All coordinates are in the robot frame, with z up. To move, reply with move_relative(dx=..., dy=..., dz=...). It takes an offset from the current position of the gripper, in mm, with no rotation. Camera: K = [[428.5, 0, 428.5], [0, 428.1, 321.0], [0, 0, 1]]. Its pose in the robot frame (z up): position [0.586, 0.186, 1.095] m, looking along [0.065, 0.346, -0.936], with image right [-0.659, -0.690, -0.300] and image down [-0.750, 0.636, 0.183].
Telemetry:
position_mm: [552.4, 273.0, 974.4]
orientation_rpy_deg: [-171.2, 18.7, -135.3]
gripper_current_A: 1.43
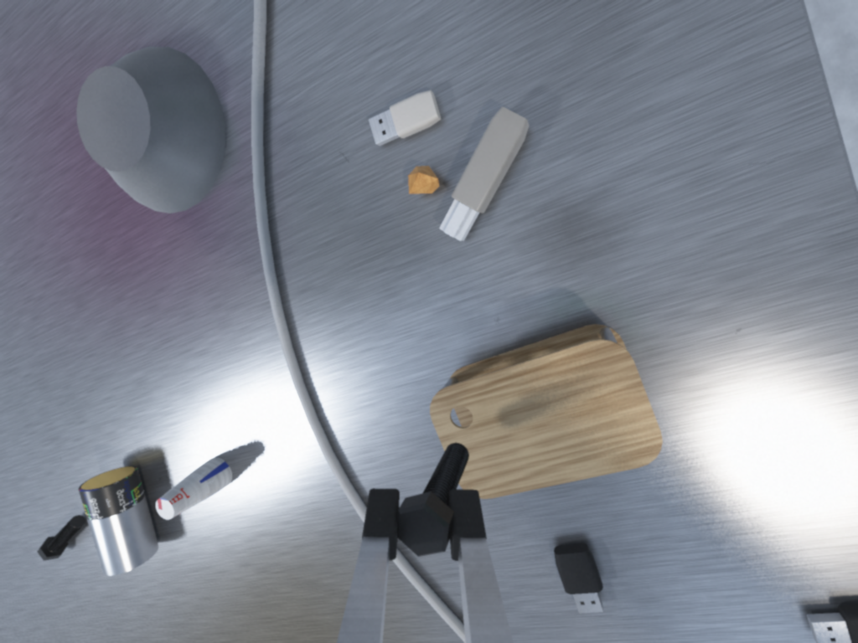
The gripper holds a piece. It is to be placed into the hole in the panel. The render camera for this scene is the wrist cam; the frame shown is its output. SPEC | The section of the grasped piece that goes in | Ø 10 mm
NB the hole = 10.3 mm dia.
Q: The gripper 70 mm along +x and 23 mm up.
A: move_relative(dx=70.0, dy=0.0, dz=23.0)
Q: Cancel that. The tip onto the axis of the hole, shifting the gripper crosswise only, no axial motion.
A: move_relative(dx=7.8, dy=-4.2, dz=0.0)
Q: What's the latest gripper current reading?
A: 1.43 A
